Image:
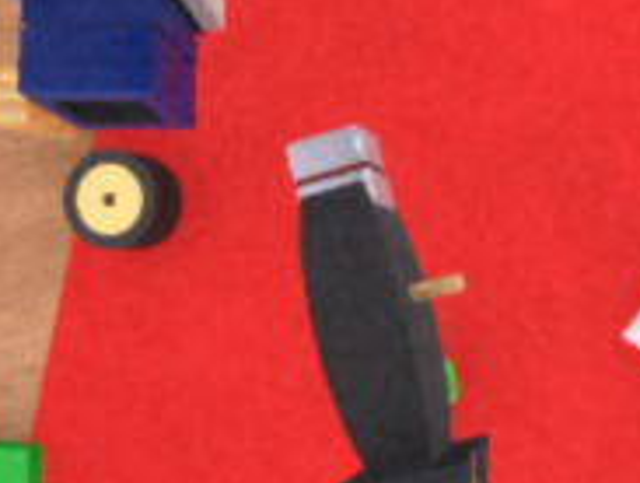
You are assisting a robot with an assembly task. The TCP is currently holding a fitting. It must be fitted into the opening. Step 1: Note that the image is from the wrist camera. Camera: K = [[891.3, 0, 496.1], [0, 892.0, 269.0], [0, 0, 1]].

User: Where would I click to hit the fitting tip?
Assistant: (332, 141)
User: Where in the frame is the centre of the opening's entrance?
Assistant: (112, 113)
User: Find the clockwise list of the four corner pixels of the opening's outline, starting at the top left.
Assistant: (50, 101), (139, 101), (169, 124), (87, 124)
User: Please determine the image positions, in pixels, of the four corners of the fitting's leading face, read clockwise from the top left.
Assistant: (285, 145), (355, 124), (375, 138), (310, 157)
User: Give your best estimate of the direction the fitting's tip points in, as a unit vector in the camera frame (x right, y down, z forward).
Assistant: [-0.25, -0.97, 0.07]
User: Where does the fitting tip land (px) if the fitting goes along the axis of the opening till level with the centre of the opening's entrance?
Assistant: (332, 114)
